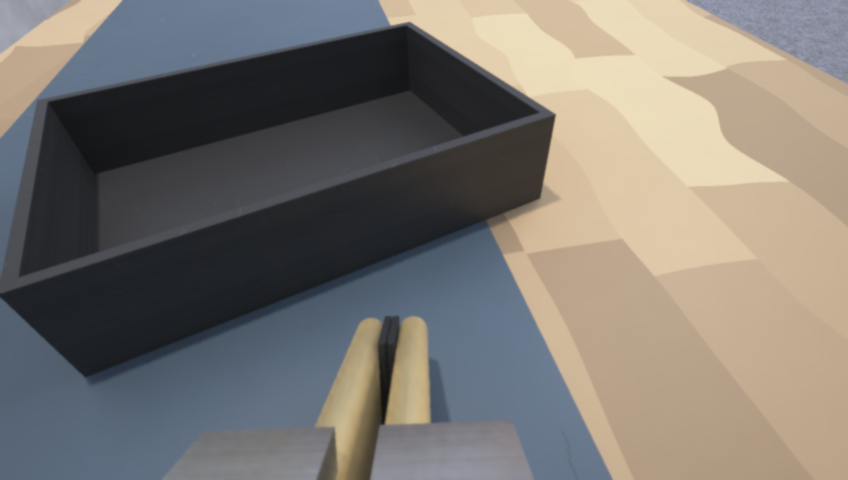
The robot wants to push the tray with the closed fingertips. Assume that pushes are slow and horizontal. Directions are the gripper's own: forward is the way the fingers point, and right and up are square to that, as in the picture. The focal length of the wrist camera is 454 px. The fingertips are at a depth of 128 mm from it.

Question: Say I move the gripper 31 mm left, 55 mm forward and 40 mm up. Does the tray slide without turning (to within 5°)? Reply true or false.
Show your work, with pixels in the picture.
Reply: The push goes from (393, 353) to (317, 206).
In the picture, it goes mostly up.
The center of mass is at (296, 163). Projected to the push's height, it's at (297, 169).
The push's line passes through the center of mass.
Pushing up, through the center of mass, slides it with almost no turn.
Answer: true

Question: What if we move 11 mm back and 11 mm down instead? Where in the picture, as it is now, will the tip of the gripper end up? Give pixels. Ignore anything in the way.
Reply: (393, 409)

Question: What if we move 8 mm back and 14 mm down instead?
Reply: (394, 416)
